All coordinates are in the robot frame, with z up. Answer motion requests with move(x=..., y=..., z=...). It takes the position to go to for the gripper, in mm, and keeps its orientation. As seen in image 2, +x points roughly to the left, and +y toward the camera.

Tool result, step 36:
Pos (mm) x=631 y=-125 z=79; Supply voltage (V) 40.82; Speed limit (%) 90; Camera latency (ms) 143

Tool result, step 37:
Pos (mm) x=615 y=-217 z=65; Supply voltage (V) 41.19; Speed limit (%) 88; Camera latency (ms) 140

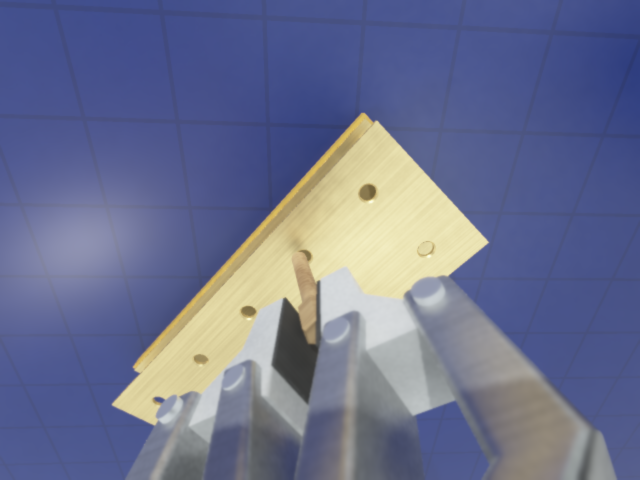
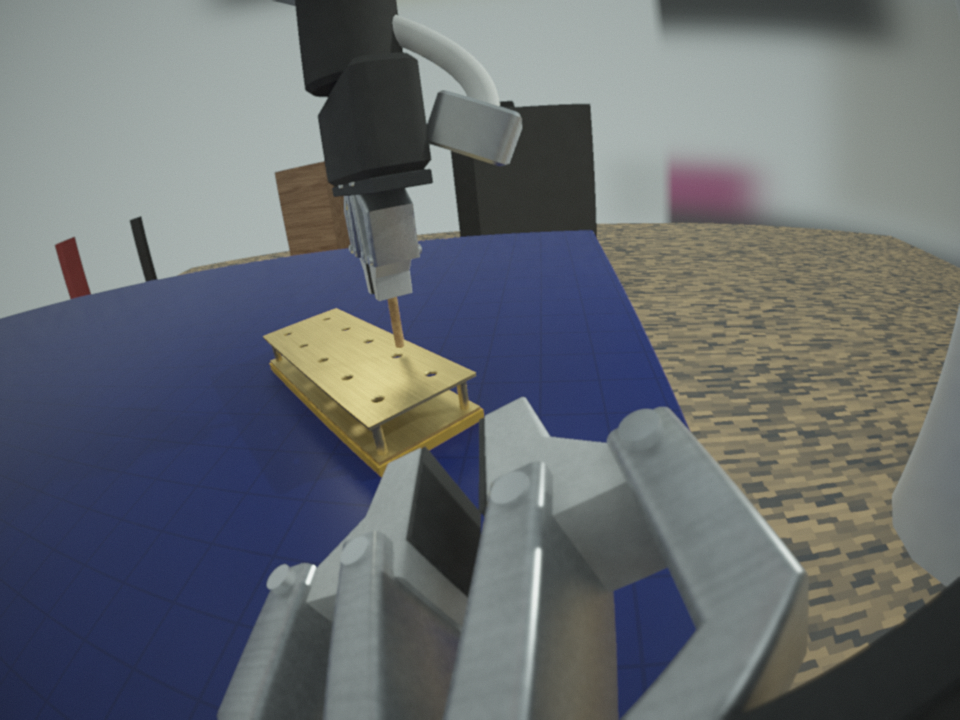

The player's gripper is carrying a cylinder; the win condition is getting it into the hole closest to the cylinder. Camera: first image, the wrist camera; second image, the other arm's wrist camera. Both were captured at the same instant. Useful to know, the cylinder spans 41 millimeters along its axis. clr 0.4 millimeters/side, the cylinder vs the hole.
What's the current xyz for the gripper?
x=615 y=-217 z=65
